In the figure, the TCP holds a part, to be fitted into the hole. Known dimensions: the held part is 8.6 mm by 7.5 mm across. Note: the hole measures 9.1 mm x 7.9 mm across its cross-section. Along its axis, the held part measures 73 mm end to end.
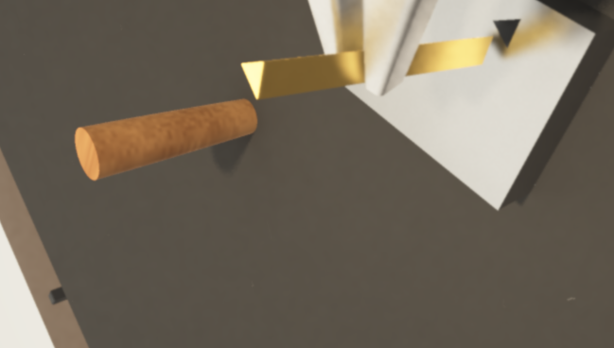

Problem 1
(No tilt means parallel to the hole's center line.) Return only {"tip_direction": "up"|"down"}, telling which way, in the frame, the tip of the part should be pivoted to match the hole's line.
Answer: {"tip_direction": "up"}
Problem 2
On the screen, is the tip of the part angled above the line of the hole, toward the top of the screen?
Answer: No
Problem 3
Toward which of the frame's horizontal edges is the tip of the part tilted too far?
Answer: Toward the bottom edge
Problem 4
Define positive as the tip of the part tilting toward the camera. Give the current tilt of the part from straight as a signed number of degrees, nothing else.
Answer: 3
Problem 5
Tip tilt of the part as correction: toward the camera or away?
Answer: As correction, the tip should be tilted 3° away from the camera.
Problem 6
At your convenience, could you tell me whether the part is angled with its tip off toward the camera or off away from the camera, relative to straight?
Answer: Toward
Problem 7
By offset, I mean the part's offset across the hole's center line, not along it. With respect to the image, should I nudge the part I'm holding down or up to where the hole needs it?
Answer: up
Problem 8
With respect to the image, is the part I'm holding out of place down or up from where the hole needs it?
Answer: down
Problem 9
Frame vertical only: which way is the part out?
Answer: Toward the bottom
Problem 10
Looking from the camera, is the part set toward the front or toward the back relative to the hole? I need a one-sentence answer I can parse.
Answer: It is set toward the back.
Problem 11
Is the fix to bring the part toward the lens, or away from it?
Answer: Toward the lens, 6 mm.
